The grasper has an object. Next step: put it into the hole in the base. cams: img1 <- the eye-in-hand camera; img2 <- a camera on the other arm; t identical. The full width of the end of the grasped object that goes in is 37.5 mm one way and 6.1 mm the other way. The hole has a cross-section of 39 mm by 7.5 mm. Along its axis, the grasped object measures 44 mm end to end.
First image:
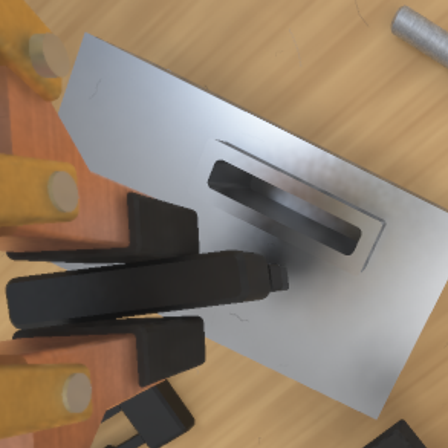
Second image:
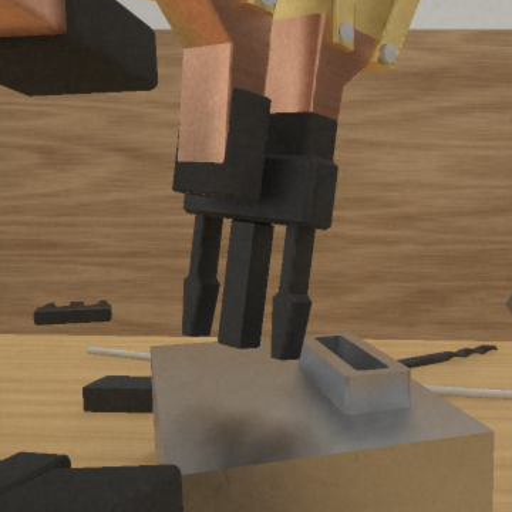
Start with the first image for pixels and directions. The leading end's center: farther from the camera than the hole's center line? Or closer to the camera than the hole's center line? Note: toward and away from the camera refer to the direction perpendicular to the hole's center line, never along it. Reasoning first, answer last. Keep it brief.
The first image: leading end at (220, 286), hole at (284, 208)
The second image: leading end at (238, 346), hole at (348, 351)
Let g be the gap along the axis, d the offset away from the first image's camera, and s the offset downward in the first image
s ≈ 14.2 mm
In the first image it looks 17.6 mm out along the axis: 0.29 g + 0.94 d - 0.17 s = 17.6
In the second image it looks 1.7 mm out along the axis: 0.98 g + 0.12 d - 0.18 s = 1.7
Solving: g = 1.8 mm, d = 20.7 mm
Final answer: Farther

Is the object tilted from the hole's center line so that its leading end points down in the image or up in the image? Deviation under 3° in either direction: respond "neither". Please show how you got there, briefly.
Leading end at (220, 286)
30 mm back along its center line: (162, 288)
If it were straight, that would be at (157, 311)
The difference has a component of 20.4 px up in the image
At about 5.23 px/mm, that's 20.4 / 5.23 = 3.9 mm
Its rear end leans asin(3.9 / 30) = 7° that way, so its leading end points down in the image
Final answer: Down

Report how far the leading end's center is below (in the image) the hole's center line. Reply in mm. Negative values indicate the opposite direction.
14.2

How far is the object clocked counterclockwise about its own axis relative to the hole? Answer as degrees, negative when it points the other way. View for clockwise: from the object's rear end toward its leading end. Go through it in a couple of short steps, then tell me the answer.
Across its leading end, its midline runs from (218, 274) to (221, 298)
Matched to the hole, that would run from (225, 275) to (214, 297)
So it's rolled about 34° counterclockwise
Final answer: 34

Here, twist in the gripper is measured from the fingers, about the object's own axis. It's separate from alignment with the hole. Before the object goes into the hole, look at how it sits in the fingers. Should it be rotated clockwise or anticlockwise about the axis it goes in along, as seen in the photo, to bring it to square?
It should be rotated clockwise.

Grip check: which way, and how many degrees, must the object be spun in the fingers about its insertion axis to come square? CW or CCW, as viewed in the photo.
CW 5°

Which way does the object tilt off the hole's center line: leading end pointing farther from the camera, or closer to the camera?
Farther

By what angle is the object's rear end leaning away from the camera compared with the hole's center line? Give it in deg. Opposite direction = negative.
-4

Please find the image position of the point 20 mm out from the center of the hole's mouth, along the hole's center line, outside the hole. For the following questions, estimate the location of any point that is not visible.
(256, 210)

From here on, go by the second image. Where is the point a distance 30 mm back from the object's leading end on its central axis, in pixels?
(253, 216)

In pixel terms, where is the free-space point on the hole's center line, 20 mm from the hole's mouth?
(347, 266)

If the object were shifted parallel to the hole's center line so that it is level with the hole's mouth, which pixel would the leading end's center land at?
(238, 353)

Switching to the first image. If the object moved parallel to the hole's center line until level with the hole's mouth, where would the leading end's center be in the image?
(223, 285)
